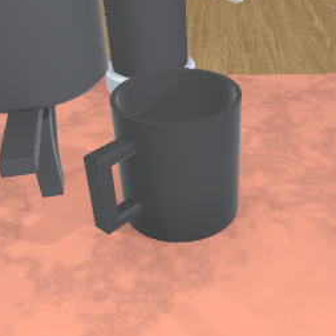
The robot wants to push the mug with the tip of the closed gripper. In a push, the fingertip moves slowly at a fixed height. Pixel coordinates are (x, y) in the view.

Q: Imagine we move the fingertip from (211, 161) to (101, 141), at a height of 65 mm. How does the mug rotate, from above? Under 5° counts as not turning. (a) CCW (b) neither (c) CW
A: c
